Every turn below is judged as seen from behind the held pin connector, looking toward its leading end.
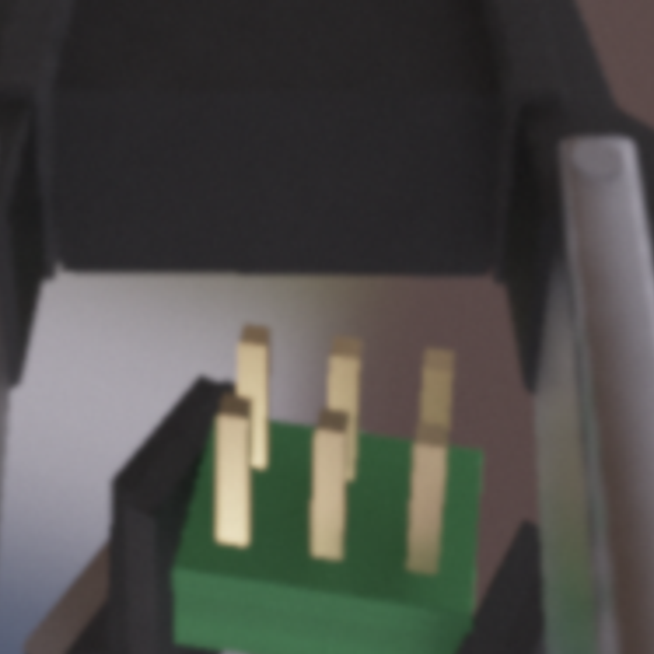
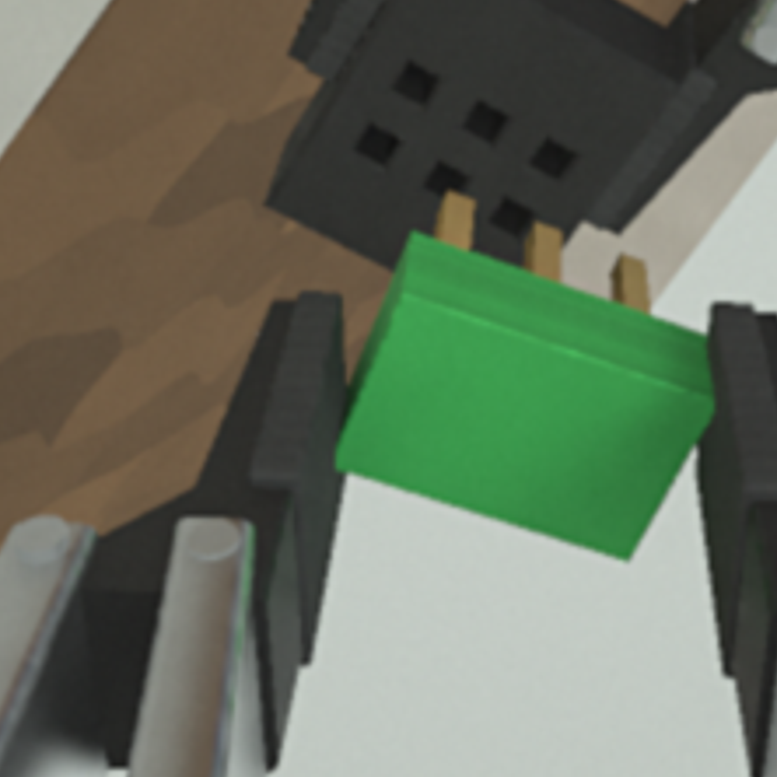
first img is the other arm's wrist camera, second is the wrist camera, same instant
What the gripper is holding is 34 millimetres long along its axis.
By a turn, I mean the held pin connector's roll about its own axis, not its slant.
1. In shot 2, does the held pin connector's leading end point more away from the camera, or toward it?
Away
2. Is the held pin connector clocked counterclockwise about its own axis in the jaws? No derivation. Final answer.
No
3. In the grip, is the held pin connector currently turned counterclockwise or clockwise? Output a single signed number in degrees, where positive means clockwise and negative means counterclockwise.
20.6
